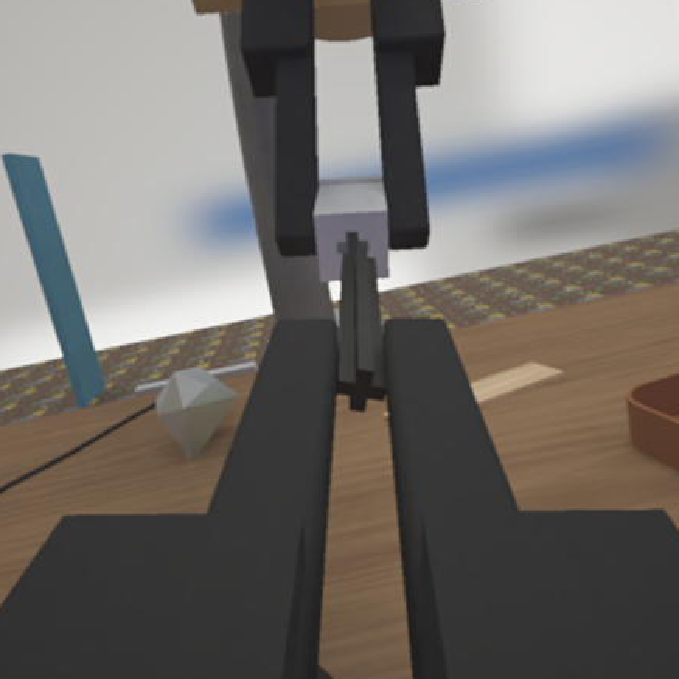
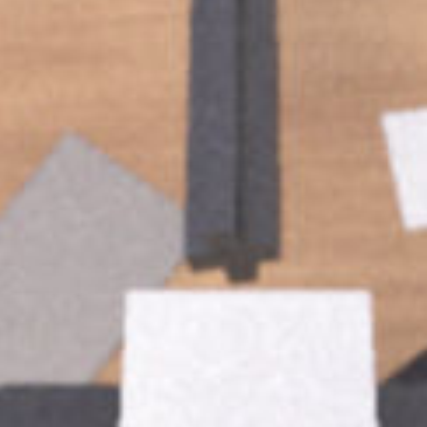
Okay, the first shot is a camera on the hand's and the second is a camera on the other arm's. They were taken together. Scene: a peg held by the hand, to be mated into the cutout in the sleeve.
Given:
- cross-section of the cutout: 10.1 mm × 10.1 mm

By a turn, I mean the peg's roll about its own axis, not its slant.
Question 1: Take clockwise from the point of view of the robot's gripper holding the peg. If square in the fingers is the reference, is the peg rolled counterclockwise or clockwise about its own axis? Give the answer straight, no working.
clockwise
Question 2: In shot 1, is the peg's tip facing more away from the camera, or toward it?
away
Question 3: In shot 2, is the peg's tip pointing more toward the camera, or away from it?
toward
